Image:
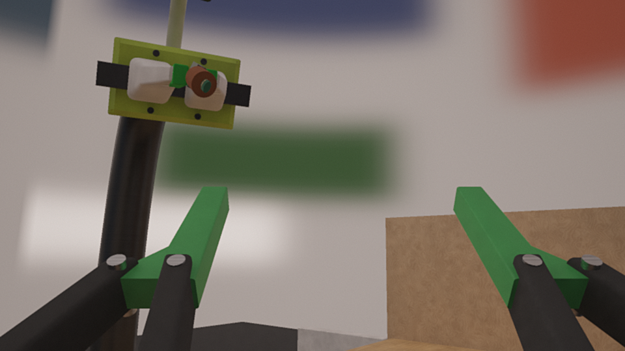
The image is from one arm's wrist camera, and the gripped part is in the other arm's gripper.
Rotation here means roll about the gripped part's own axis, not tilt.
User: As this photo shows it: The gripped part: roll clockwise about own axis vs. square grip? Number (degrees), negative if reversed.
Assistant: 18

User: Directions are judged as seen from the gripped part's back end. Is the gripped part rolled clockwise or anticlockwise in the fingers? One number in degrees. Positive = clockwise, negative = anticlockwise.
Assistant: -18

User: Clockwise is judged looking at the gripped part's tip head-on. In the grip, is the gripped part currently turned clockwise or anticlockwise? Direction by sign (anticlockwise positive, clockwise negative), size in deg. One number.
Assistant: -18

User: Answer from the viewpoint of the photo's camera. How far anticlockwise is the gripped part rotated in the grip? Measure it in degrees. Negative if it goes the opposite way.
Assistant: -18
